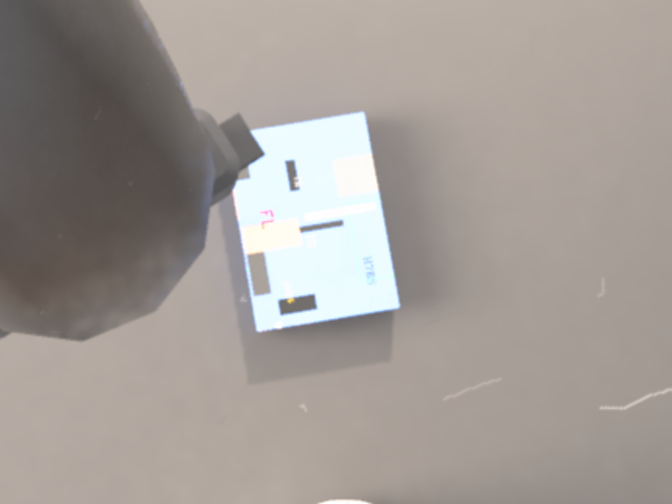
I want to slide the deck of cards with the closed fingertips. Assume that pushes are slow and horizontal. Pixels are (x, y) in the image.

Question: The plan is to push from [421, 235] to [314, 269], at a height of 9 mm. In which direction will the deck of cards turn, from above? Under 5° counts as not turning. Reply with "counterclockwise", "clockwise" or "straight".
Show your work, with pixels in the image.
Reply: In the image, it goes mostly left.
The center of mass is at [310, 222].
The push's line passes below the center of mass.
Pushing left, below the center of mass, turns it clockwise.
Answer: clockwise
